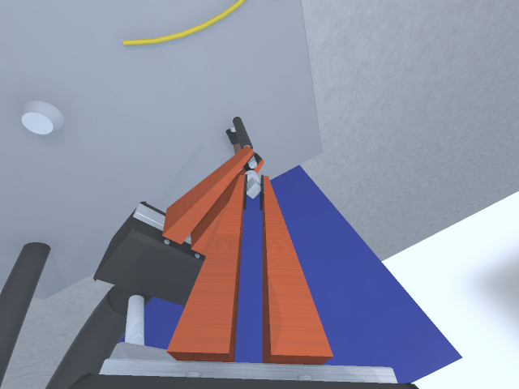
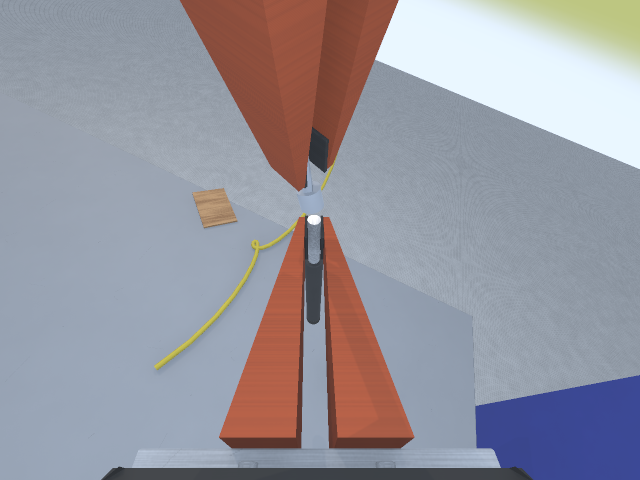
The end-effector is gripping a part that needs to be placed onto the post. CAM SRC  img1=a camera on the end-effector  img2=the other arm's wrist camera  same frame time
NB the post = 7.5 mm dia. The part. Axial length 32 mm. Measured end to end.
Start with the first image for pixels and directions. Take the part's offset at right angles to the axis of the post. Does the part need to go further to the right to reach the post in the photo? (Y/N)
Y
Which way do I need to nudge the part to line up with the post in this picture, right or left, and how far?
Right, 5.2 mm
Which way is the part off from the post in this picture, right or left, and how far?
Left, 5.2 mm
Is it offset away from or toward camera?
Away
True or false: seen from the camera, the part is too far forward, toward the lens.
False
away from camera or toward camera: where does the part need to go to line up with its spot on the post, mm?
toward camera, 1.7 mm
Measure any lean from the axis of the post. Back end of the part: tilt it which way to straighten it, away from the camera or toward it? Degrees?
Away from the camera, 12°
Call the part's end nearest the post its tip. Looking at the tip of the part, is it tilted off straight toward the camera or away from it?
Away
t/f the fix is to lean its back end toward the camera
false
